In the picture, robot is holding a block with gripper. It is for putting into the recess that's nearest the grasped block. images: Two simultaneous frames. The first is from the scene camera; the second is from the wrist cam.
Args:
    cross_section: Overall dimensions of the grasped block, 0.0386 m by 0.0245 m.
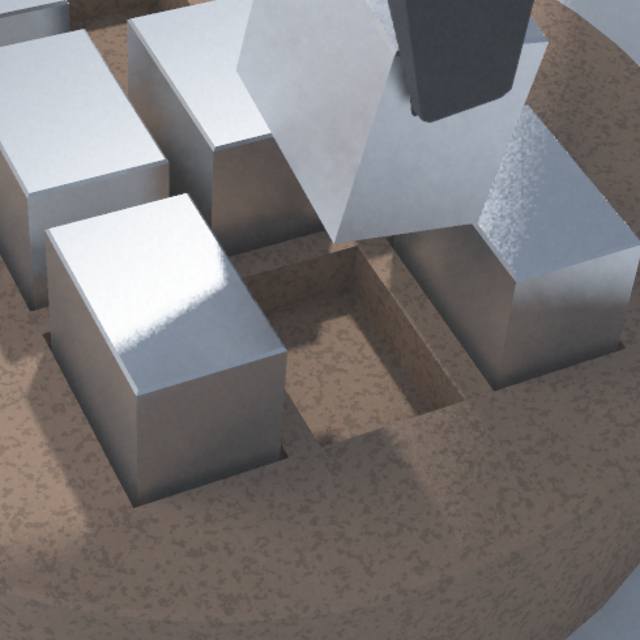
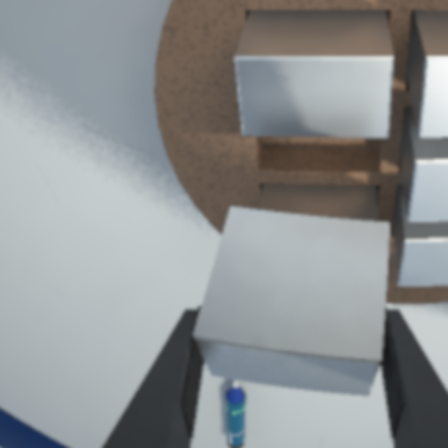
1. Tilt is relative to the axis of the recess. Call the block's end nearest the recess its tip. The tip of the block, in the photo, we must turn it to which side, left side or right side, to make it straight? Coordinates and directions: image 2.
left
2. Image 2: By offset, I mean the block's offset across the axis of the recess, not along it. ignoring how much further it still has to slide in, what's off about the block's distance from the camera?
it's too close
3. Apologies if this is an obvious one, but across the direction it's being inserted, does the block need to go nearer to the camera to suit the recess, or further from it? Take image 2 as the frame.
further
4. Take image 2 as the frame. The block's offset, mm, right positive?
-0.8 mm
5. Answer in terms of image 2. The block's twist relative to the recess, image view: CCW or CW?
CW
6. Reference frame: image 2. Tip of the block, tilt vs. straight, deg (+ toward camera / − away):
8°
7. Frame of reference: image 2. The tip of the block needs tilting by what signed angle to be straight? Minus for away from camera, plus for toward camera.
-8°
